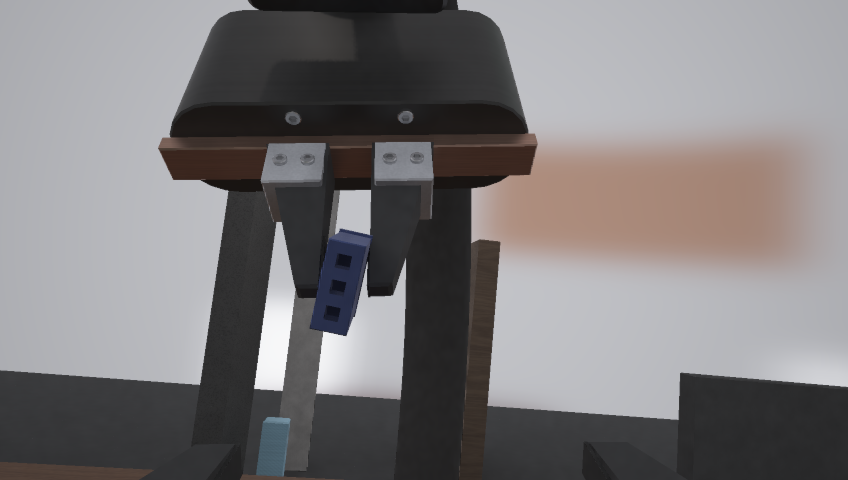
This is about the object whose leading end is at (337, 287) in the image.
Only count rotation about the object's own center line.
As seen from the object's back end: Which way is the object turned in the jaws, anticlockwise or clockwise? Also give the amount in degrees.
14° anticlockwise
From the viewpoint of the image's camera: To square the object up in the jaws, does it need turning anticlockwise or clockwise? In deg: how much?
14° anticlockwise
